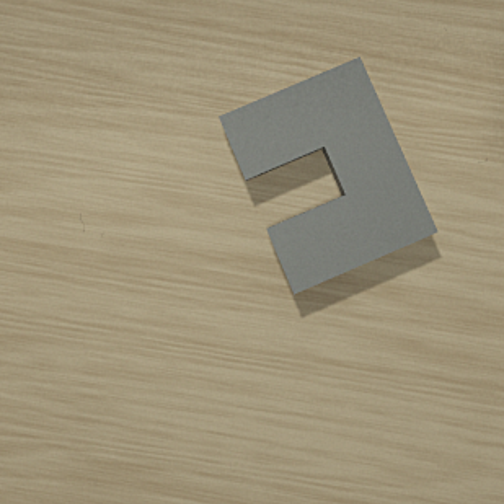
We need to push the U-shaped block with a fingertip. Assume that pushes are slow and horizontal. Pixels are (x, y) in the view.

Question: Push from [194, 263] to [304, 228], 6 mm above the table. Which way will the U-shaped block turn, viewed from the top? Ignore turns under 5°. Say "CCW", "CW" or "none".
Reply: CCW

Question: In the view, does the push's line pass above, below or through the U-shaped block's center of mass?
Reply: Below it

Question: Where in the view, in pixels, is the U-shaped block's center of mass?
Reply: [331, 172]
